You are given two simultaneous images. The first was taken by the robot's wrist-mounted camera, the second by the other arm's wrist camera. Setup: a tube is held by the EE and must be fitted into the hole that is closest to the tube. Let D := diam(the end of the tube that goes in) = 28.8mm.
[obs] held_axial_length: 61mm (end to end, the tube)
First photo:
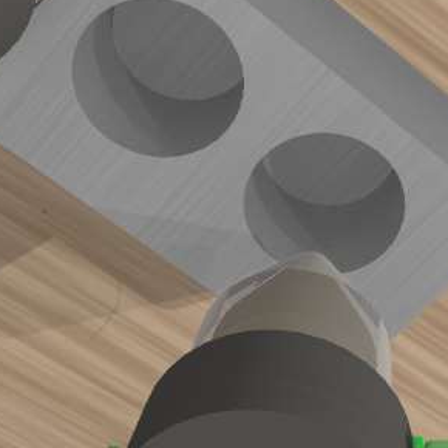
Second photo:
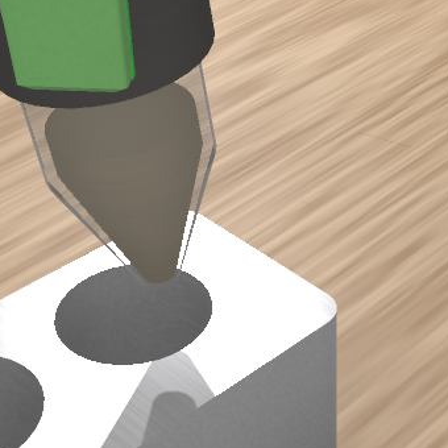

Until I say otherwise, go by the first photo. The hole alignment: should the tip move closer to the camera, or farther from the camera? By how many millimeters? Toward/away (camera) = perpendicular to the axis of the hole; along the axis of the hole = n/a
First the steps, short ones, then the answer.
The first photo: tip at (310, 269), hole at (324, 206)
The second photo: tip at (160, 275), hole at (133, 311)
Let g be the gap along the axis, d the offset away from the first photo's camera, and s the offset to the right in the first photo
s ≈ -1.6 mm
In the first photo it looks 11.1 mm out along the axis: 0.49 g + 0.87 d + 0.01 s = 11.1
In the second photo it looks 5.7 mm out along the axis: 0.77 g - 0.24 d + 0.59 s = 5.7
Solving: g = 10.7 mm, d = 6.7 mm
So: 6.7 mm closer
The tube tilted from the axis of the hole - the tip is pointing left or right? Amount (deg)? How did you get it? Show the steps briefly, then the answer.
Tip at (310, 269)
30 mm back along its center line: (290, 373)
If it were straight, that would be at (300, 387)
The difference has a component of 10.5 px left
At about 6.99 px/mm, that's 10.5 / 6.99 = 1.5 mm
Its tail end leans asin(1.5 / 30) = 3° that way, so its tip points right
So: 3° right
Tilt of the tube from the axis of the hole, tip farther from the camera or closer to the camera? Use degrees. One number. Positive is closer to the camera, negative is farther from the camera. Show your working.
If it were straight, the tube would be seen about 34° from end-on
It's seen about 29° from end-on
Its tail end leans 34 - 29 = 5° closer to the camera, so its tip points farther from the camera
So: -5
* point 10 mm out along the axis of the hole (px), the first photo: (322, 235)
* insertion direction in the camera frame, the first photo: [0.00, -0.36, 0.93]
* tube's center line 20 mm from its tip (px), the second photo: (137, 185)
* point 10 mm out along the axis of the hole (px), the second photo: (127, 269)
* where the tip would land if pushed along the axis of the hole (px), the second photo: (166, 320)
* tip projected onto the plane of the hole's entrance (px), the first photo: (313, 237)
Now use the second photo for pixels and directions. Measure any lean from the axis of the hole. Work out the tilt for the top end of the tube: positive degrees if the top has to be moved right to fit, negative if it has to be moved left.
+5°
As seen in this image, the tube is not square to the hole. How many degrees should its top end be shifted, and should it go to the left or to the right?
5 degrees, to the right
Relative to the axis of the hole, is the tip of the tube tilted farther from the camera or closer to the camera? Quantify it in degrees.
1° farther
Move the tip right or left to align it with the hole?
left
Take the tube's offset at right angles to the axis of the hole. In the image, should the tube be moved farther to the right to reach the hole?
No
